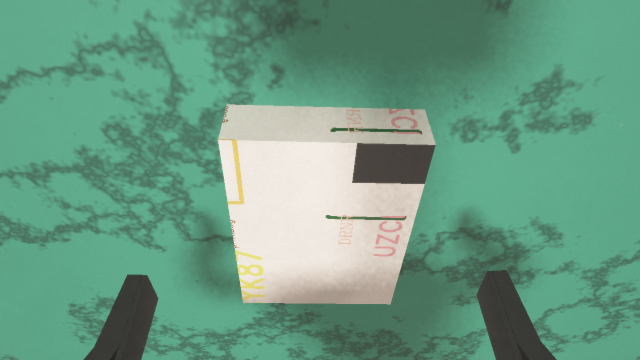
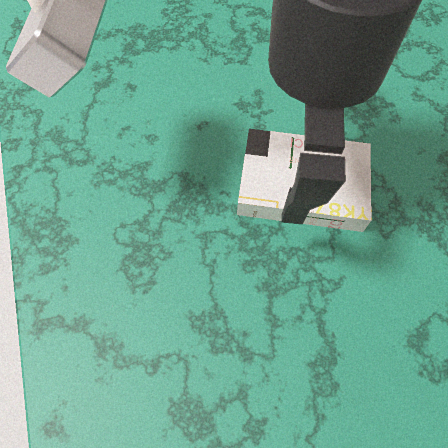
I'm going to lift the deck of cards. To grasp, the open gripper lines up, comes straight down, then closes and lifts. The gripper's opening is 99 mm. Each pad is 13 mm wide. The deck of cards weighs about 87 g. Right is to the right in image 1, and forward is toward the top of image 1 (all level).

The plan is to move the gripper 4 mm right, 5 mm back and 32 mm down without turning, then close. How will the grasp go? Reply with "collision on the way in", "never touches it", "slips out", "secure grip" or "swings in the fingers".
secure grip

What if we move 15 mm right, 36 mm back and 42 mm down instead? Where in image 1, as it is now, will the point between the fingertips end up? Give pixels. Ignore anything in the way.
(352, 246)

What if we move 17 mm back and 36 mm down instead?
(317, 229)

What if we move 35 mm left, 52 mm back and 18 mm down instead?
(233, 318)
